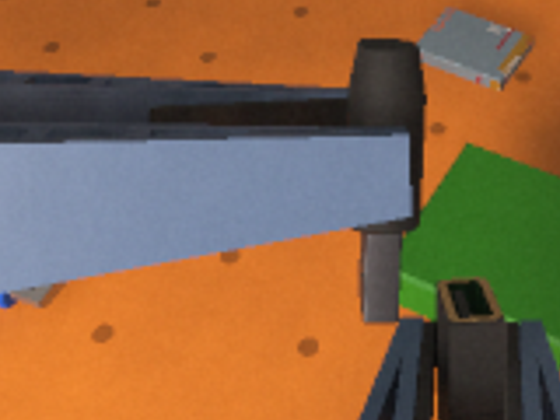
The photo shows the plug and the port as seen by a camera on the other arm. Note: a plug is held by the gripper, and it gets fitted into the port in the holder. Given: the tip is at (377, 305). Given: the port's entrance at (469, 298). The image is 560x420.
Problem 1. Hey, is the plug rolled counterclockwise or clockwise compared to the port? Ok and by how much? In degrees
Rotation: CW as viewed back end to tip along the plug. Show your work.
Across its tip, its midline runs from (360, 305) to (394, 305)
Matched to the port, that would run from (360, 305) to (394, 305)
So it's rolled about 0°
=> 0 deg
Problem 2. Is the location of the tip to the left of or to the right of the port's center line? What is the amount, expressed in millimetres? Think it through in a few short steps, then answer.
Tip at (377, 305), port at (469, 298)
Gap along the axis ≈ 2.3 mm
Pushed straight in, it lands at (378, 321)
Its miss has a component of 91.4 px left
Scale that way ≈ 7.45 px/mm
Offset = 91.4 / 7.45 = 12.3 mm
=> 12.3 mm left
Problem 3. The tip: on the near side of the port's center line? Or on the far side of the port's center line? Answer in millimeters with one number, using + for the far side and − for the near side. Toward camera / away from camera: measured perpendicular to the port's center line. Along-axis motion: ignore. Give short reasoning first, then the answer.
Tip at (377, 305), port at (469, 298)
Gap along the axis ≈ 2.3 mm
Pushed straight in, it lands at (378, 321)
Its miss has a component of 19.1 px to the near side
Scale that way ≈ 3.08 px/mm
Offset = 19.1 / 3.08 = 6.2 mm
=> -6.2
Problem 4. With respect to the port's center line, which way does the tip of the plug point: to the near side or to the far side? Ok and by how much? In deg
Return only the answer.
1 deg to the near side
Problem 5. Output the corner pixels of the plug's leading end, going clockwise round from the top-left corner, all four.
(358, 288), (391, 288), (398, 323), (362, 324)
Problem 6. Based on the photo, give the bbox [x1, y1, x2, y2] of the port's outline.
[445, 280, 494, 318]
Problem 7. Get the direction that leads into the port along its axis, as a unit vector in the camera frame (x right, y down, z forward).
[0.02, 0.99, 0.17]
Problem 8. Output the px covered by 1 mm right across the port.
7.2
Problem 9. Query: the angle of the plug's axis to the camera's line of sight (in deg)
68
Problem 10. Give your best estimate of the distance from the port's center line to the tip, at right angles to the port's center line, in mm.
13.7
